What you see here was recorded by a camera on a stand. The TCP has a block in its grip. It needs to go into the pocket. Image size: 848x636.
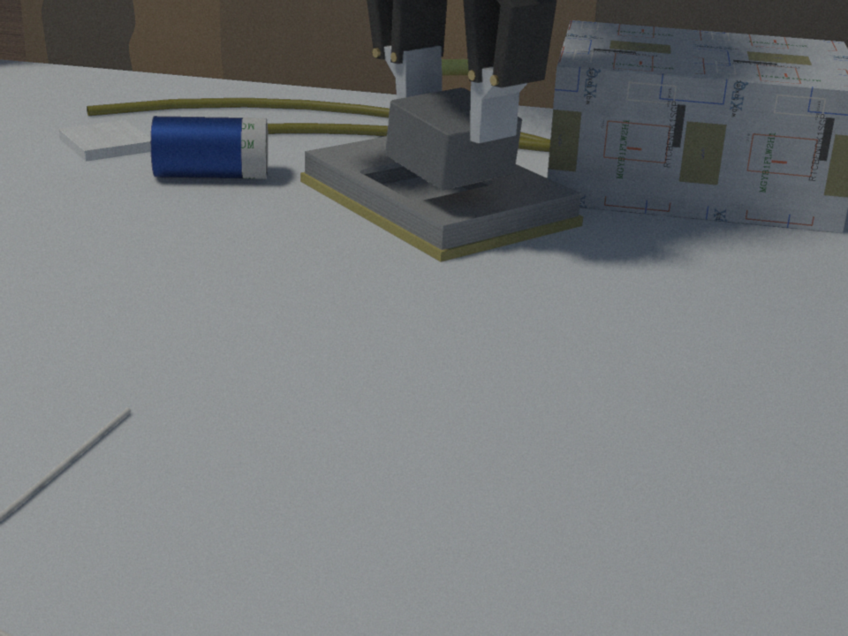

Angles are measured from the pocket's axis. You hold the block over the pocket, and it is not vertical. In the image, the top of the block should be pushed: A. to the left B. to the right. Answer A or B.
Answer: A
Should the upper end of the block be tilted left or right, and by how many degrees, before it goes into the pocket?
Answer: Left, 4 degrees
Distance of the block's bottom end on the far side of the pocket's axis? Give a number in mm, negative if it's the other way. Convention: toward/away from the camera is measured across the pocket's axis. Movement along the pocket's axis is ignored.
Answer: -25
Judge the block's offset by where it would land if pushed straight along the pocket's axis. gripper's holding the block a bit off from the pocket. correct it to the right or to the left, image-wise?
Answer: to the left
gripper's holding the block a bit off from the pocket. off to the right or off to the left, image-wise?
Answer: to the right
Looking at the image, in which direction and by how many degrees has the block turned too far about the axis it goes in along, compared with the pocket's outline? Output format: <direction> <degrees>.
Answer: counterclockwise 2
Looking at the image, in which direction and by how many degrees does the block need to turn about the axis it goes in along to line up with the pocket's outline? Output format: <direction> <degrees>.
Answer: clockwise 2
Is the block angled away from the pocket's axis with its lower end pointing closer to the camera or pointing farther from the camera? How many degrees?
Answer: Farther, 4°
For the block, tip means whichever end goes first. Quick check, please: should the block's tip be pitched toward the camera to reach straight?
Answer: Yes
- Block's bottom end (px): (449, 164)
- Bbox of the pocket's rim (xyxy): [361, 156, 491, 199]
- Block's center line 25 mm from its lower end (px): (455, 116)
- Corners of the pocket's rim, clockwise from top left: (361, 171), (435, 156), (491, 183), (415, 199)
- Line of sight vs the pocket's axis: 70°
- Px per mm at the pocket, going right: 1.9
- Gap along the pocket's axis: 16 mm
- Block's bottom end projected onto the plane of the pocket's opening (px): (448, 194)
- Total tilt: 6°
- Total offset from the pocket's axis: 27 mm
